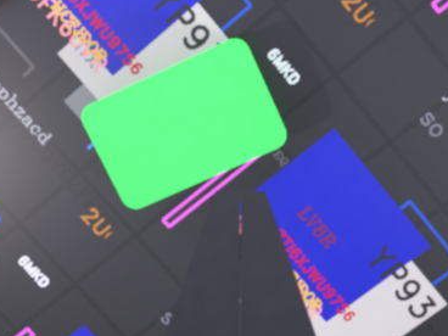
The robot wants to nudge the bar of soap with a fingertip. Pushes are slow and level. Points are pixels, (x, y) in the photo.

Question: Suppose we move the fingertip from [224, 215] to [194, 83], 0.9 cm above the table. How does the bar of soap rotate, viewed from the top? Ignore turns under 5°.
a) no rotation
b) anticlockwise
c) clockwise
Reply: b
